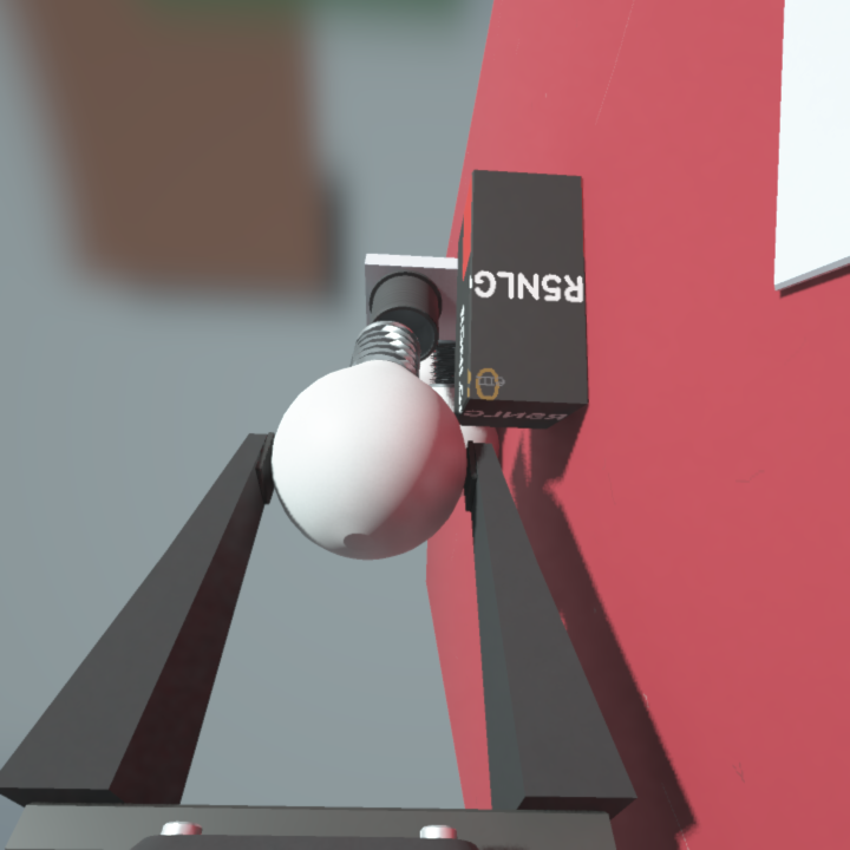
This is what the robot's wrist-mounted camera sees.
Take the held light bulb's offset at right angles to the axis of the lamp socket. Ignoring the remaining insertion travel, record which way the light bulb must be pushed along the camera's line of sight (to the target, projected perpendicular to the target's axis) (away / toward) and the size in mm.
Away, 11 mm

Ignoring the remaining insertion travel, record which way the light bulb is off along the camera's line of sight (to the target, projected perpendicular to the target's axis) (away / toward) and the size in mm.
Toward, 11 mm

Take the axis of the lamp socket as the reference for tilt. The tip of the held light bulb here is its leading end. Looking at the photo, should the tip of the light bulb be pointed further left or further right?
It should be pointed further left.

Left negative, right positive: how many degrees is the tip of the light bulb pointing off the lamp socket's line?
2°

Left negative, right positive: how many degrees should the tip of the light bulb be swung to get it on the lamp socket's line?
-2°

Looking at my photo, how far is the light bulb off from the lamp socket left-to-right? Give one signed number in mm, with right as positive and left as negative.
-6 mm

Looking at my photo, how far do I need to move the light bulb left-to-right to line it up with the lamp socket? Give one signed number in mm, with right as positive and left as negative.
+6 mm

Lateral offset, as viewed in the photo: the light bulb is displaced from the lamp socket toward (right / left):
Left
